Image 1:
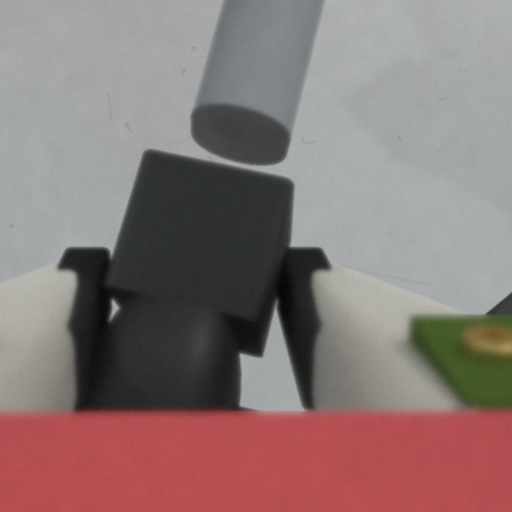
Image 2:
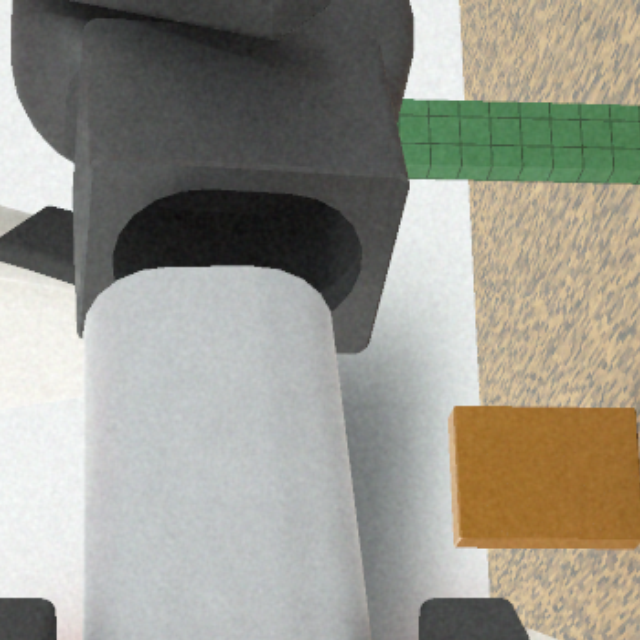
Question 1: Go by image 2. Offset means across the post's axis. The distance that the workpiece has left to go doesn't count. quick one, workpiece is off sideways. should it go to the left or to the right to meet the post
to the left
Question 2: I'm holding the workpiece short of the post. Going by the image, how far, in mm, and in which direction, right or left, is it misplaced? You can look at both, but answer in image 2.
2.7 mm, right
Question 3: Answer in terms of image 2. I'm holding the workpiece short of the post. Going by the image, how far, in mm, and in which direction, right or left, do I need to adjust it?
2.7 mm, left
